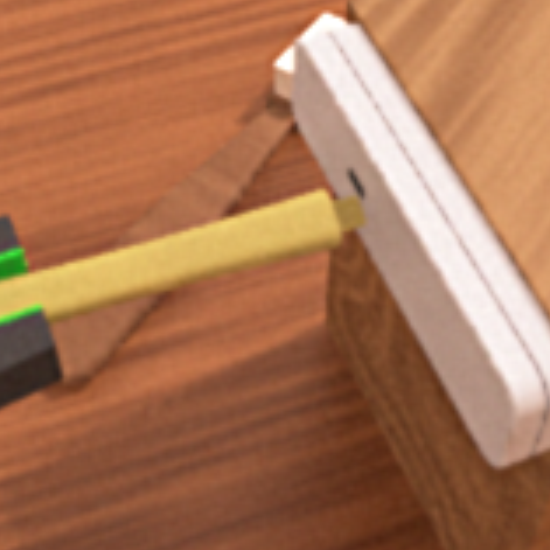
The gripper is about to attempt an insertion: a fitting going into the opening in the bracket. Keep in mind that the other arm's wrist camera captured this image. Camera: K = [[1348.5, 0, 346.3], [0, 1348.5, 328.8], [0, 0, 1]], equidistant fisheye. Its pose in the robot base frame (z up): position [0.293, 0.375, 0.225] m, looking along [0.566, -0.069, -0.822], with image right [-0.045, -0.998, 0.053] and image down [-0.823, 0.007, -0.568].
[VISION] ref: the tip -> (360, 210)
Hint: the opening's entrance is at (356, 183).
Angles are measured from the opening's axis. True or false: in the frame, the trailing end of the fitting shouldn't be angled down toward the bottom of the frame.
False
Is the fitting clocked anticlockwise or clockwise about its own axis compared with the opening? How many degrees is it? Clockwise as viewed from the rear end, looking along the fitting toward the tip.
Hard to tell from this view: probably between 64 degrees clockwise and 14 degrees clockwise. I'd look again from closer, or from another side.
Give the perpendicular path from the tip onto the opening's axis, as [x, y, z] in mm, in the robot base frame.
[4.8, 1.9, -0.4]
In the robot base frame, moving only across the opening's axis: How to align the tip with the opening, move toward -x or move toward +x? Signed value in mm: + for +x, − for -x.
4.8
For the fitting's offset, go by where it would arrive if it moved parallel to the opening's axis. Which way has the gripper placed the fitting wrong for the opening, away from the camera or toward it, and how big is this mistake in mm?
Toward the camera, 3.4 mm.
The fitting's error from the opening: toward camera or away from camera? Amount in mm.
Toward camera, 3.4 mm.
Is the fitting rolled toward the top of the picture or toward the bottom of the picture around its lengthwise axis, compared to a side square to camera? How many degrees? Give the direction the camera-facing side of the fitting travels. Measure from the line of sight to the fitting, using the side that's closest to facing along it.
Unclear from this view: somewhere between 47 degrees up and 2 degrees down. A closer look or another angle would help.
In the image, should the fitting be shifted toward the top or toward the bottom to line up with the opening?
Toward the top
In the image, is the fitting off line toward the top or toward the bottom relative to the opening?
Toward the bottom
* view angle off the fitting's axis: 70 degrees
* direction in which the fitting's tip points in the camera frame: [0.91, -0.28, 0.32]
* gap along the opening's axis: 1.6 mm
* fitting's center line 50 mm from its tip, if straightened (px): (26, 316)
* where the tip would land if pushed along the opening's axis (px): (371, 207)
